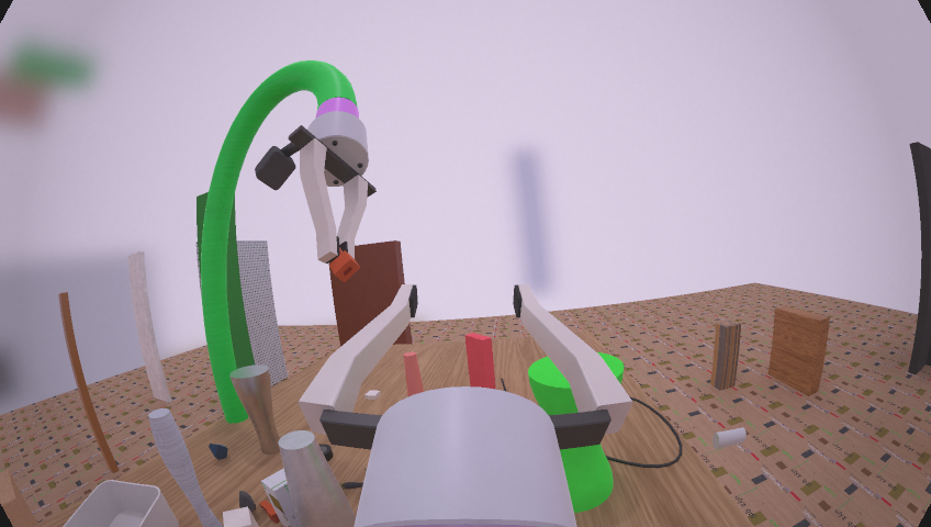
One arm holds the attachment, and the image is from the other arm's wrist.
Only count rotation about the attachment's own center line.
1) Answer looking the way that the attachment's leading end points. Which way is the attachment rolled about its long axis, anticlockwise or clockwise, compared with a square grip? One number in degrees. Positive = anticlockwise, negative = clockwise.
10

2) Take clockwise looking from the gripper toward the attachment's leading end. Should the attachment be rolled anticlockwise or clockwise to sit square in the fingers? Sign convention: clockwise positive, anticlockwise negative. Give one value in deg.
10
